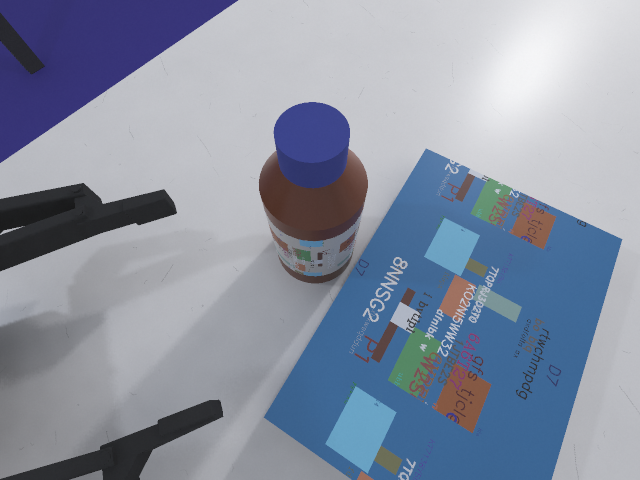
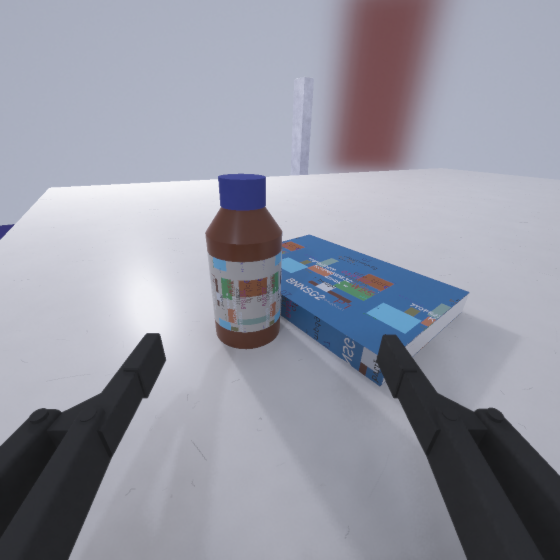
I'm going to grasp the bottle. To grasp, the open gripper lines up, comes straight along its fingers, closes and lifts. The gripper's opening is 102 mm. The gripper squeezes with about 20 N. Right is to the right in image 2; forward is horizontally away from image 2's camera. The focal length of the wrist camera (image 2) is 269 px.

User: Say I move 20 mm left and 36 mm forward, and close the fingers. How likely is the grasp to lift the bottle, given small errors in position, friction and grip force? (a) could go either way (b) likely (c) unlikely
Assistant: c

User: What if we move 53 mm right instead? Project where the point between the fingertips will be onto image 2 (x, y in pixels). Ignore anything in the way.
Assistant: (383, 349)

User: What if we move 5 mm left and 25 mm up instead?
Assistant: (261, 303)

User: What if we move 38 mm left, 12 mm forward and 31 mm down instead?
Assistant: (205, 373)

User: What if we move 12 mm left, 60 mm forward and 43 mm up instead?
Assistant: (255, 223)

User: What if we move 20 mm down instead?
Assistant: (272, 377)

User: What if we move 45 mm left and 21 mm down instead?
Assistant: (183, 377)

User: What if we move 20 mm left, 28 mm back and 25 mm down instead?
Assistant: (224, 436)
